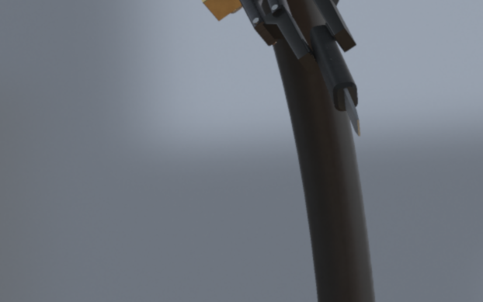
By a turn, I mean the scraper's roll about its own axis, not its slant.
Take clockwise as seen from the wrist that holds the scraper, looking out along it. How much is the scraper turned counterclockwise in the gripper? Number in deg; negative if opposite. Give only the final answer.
26.8
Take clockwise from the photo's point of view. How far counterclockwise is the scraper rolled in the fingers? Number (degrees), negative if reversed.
-26.8
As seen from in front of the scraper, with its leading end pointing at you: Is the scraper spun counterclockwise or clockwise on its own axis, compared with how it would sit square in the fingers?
Clockwise
